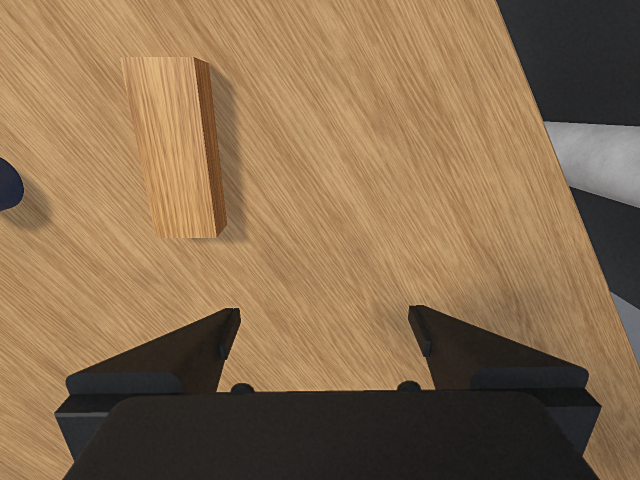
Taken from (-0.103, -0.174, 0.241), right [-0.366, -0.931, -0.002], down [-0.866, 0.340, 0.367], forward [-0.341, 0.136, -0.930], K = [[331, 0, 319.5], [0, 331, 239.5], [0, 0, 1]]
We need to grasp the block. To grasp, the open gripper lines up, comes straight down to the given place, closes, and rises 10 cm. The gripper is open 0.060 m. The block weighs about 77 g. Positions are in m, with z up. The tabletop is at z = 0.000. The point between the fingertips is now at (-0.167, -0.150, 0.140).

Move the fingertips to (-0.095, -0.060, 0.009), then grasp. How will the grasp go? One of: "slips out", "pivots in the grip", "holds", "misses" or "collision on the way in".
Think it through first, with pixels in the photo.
Open fingertips: (120, 163) and (207, 161)
Their height above the table: 0.009 m
Way in: a finger hits the block at (197, 161).
Answer: collision on the way in

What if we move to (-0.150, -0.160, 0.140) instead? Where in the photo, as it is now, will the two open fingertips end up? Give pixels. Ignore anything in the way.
(244, 265) and (423, 262)

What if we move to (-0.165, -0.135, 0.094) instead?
(233, 268) and (354, 266)
